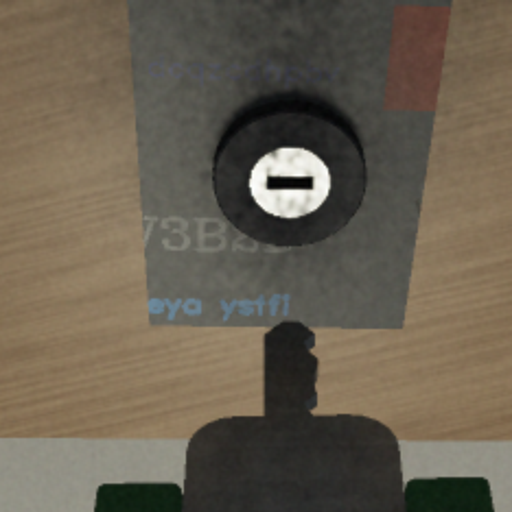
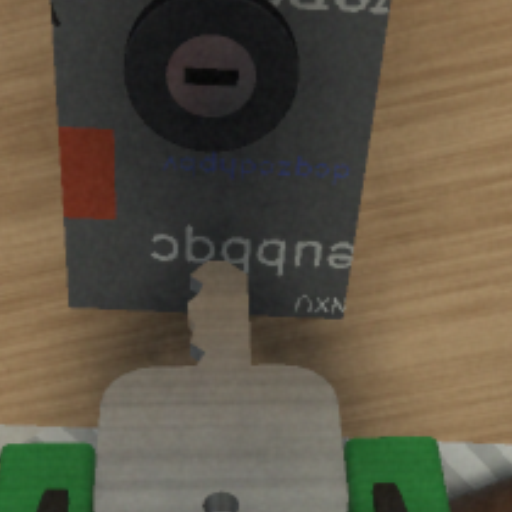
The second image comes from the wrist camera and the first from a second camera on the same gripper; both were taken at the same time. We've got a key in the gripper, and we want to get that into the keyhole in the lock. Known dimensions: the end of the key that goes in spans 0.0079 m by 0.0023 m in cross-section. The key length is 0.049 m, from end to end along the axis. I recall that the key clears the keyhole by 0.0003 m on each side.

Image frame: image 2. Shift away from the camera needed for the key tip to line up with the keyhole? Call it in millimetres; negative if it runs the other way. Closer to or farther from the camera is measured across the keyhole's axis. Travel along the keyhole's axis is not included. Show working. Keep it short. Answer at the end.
Image 2: tip at (216, 267), keyhole at (211, 76)
Image 1: tip at (290, 327), keyhole at (290, 183)
Let g be the gap along the axis, d the offset away from image 2's camera, and s the offset to the right in image 2
s ≈ 1.5 mm
In image 2 it looks 24.0 mm out along the axis: 0.49 g + 0.87 d - 0.01 s = 24.0
In image 1 it looks 20.5 mm out along the axis: 0.53 g - 0.85 d - 0.07 s = 20.5
Solving: g = 43.7 mm, d = 3.0 mm
=> -3.0
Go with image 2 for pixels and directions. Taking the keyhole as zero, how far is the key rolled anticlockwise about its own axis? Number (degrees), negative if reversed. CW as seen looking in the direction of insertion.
3
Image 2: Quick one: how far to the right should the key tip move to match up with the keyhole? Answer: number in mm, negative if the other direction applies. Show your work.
Tip at (216, 267), keyhole at (211, 76)
Gap along the axis ≈ 43.7 mm
Pushed straight in, it lands at (220, 94)
Its miss has a component of 9.5 px to the right
Scale that way ≈ 6.41 px/mm
Offset = 9.5 / 6.41 = 1.5 mm
=> -1.5
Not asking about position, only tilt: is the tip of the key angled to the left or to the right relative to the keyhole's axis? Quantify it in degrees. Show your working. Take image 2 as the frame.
Tip at (216, 267)
30 mm back along its center line: (219, 428)
If it were straight, that would be at (213, 426)
The difference has a component of 6.1 px to the right
At about 8.56 px/mm, that's 6.1 / 8.56 = 0.7 mm
Its rear end leans asin(0.7 / 30) = 1° that way, so its tip points to the left
=> Left, 1°
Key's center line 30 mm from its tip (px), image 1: (293, 471)
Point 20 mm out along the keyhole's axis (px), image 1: (294, 250)
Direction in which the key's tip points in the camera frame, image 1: [-0.03, -0.75, 0.66]
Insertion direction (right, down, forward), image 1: [-0.05, -0.76, 0.65]
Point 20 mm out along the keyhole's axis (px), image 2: (209, 148)
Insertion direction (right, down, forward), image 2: [0.00, -0.74, 0.67]
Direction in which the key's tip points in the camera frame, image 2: [-0.03, -0.75, 0.66]
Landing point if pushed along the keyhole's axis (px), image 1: (282, 167)
